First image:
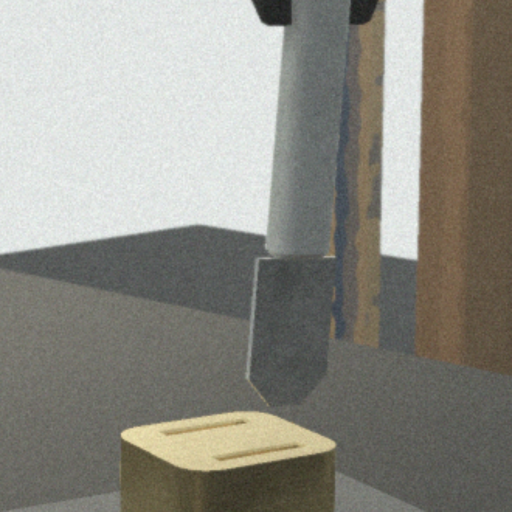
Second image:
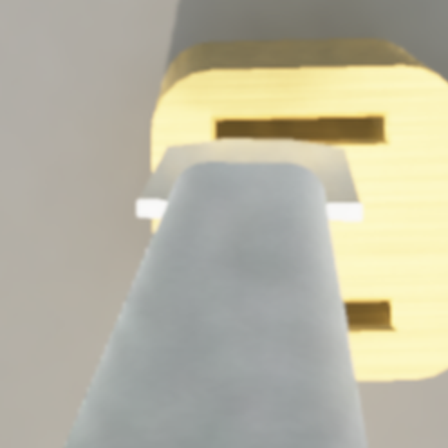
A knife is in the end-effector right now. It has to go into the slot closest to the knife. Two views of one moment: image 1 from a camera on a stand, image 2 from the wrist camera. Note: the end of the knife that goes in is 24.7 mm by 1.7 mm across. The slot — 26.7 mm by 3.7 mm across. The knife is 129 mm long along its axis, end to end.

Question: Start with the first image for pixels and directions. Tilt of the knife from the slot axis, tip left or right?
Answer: Left
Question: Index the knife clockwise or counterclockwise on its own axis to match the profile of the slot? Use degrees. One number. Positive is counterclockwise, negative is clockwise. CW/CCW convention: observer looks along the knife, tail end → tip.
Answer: 1
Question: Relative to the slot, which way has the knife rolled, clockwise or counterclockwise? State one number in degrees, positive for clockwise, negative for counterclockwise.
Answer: 1
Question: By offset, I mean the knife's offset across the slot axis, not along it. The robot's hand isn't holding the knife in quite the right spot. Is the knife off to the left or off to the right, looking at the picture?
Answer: It's off to the right.
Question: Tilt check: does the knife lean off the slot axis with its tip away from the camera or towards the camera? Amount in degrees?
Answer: 1° towards
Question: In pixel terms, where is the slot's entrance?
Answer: (259, 451)
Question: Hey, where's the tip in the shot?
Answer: (284, 405)
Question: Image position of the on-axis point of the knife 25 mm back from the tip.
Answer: (291, 315)
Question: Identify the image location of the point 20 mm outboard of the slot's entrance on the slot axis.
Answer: (260, 378)
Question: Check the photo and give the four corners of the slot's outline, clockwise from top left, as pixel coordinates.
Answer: (213, 456), (296, 442), (304, 445), (220, 460)
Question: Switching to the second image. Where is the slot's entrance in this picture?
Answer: (300, 130)
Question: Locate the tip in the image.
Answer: (256, 142)
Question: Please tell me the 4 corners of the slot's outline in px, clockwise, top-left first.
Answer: (214, 120), (385, 116), (386, 140), (215, 144)
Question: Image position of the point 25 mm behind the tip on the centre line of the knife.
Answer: (252, 179)
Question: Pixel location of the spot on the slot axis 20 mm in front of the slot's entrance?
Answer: (312, 159)
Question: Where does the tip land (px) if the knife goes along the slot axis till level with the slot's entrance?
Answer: (253, 126)
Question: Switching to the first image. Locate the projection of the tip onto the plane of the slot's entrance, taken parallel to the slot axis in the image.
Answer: (283, 448)
